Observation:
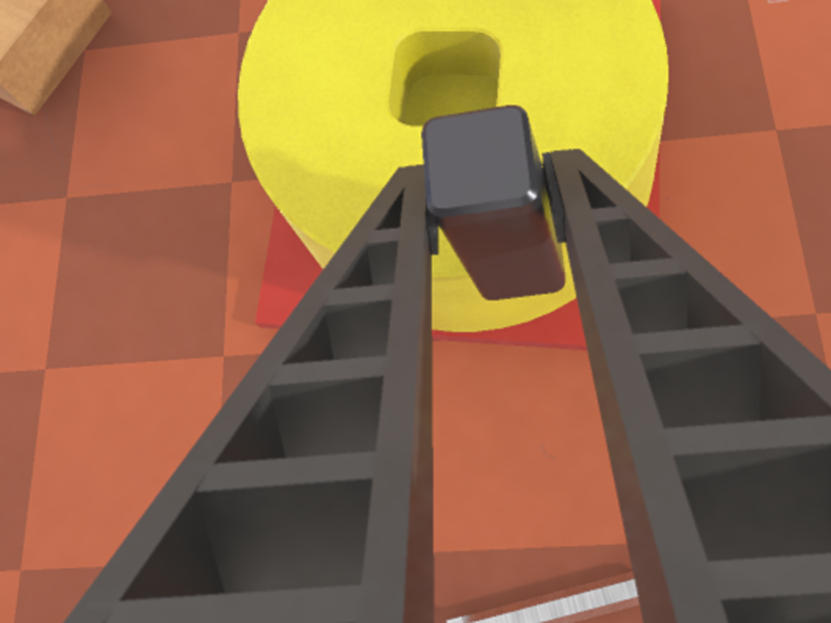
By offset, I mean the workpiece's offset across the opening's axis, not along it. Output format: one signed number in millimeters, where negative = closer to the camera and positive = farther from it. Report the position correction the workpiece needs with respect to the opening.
43
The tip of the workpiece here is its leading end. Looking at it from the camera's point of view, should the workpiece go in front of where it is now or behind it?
behind
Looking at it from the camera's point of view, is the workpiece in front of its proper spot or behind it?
front
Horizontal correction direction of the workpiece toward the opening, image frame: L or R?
L
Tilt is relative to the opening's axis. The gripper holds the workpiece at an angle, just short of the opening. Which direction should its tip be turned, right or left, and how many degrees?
Left, 4.4 degrees
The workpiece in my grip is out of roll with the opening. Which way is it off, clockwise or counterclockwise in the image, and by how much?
Counterclockwise, by 9.9°.
